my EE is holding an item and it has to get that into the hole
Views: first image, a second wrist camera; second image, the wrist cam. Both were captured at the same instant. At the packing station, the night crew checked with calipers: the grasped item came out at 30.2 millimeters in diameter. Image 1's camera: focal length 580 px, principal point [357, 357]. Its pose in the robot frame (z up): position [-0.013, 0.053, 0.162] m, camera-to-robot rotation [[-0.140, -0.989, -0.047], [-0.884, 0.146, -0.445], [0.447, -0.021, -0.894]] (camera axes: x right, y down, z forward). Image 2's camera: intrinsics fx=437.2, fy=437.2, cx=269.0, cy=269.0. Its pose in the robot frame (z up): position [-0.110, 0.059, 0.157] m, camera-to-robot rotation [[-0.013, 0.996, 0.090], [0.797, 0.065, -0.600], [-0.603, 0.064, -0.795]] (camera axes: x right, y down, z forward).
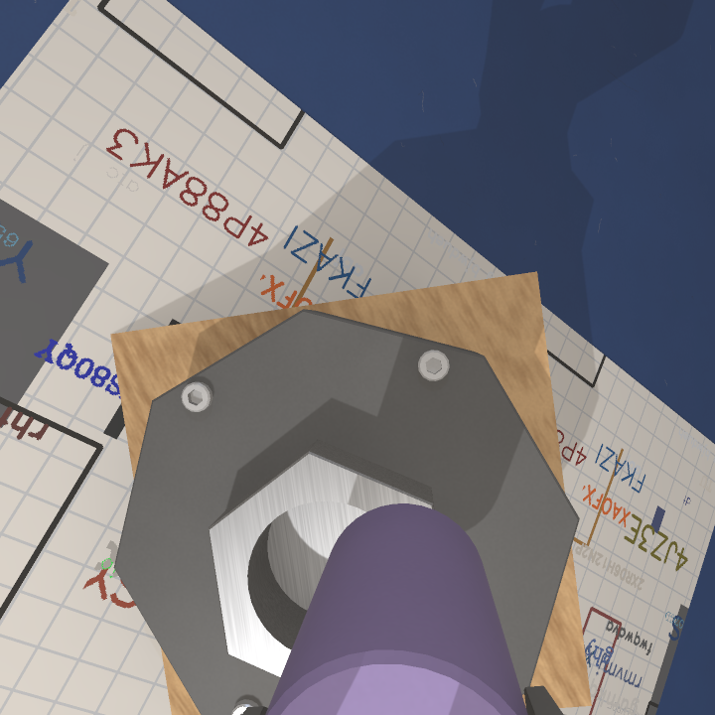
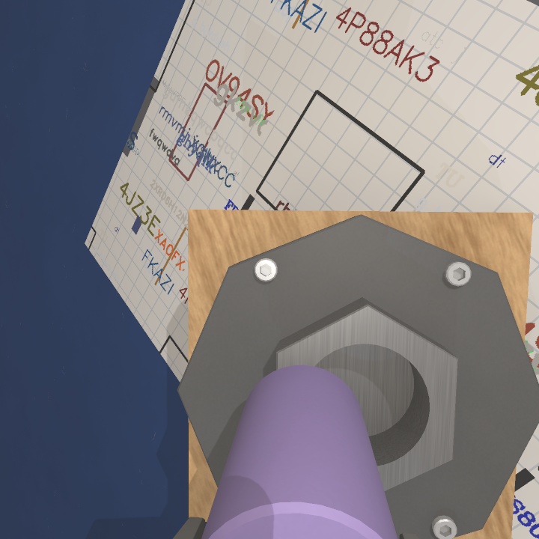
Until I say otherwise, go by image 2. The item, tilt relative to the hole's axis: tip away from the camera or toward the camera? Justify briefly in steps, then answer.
Tip at [302, 423]
30 mm back along its center line: [300, 499]
If it were straight, that would be at [299, 494]
The difference has a component of 5.1 px away from the camera
At about 5.22 px/mm, that's 5.1 / 5.22 = 1.0 mm
Its back end leans asin(1.0 / 30) = 2° that way, so its tip points toward the camera
So: Toward
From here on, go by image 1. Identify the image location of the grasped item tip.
[404, 582]
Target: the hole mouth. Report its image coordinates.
[327, 581]
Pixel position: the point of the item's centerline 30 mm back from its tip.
[400, 671]
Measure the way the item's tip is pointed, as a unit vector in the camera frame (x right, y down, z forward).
[0.10, -0.03, 0.99]
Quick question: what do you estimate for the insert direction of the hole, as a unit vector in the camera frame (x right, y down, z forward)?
[0.09, -0.06, 0.99]
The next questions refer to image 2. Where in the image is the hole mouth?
[364, 406]
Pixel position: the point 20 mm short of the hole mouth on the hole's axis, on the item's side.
[375, 442]
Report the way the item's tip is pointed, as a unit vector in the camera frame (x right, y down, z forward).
[0.08, -0.12, 0.99]
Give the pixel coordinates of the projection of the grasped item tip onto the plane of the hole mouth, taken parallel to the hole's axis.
[302, 410]
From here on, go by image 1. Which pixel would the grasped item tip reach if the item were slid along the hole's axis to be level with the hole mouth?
[405, 564]
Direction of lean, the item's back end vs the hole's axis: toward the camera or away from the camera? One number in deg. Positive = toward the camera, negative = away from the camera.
2
